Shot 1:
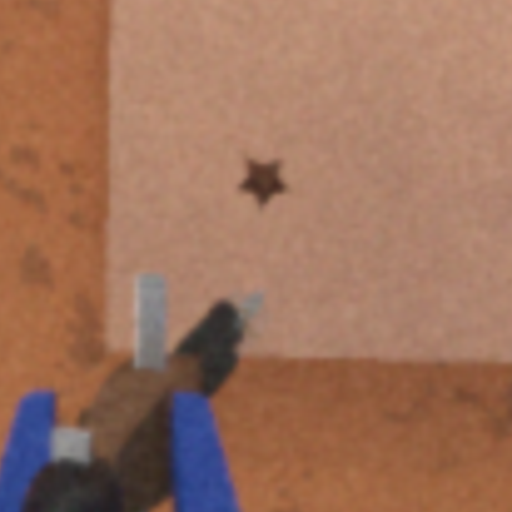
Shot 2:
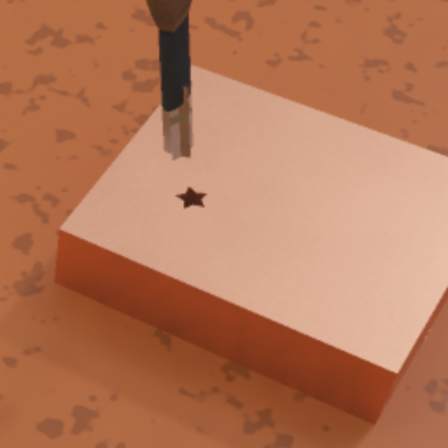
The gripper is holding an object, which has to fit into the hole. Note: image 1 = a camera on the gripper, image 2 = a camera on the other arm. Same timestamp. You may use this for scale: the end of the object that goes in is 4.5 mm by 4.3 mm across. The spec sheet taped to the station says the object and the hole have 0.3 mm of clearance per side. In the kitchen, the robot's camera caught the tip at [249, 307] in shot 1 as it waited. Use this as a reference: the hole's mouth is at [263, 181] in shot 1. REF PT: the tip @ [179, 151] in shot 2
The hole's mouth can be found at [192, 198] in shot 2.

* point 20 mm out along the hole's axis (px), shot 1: [255, 215]
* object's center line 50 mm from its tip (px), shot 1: [88, 494]
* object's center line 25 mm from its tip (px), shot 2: [172, 14]
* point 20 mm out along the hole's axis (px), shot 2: [210, 105]
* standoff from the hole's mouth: 17.3 mm
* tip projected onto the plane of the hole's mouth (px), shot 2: [165, 230]
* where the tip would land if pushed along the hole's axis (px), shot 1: [257, 270]
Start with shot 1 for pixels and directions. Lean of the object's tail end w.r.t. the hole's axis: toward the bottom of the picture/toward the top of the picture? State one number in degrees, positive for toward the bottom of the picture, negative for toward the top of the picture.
2
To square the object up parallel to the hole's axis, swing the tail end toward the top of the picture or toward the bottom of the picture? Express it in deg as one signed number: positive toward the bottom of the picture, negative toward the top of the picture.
-2
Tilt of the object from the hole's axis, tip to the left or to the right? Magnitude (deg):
right, 10°
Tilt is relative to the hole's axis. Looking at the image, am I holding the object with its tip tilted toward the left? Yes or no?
No
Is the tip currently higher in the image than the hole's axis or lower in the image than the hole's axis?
lower
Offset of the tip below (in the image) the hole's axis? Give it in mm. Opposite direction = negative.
9.0
